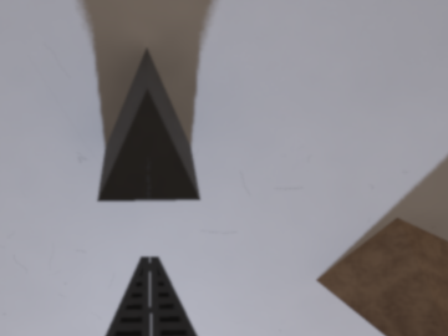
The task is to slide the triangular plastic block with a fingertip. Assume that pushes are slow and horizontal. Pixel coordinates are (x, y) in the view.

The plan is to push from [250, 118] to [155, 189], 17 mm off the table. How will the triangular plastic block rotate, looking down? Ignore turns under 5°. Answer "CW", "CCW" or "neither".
CW
